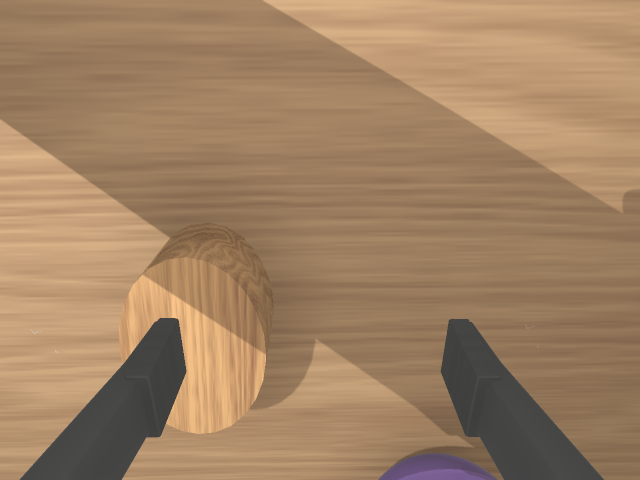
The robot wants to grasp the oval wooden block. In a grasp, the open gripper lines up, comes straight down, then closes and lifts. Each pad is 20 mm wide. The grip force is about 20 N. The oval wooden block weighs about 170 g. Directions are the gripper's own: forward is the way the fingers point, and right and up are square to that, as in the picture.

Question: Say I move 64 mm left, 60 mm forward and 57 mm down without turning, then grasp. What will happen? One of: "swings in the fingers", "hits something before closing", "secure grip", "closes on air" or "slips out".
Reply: secure grip

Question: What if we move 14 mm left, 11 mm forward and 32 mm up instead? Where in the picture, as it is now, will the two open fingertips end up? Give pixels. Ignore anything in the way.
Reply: (137, 247) and (405, 249)

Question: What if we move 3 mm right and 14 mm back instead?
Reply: (179, 375) and (466, 375)
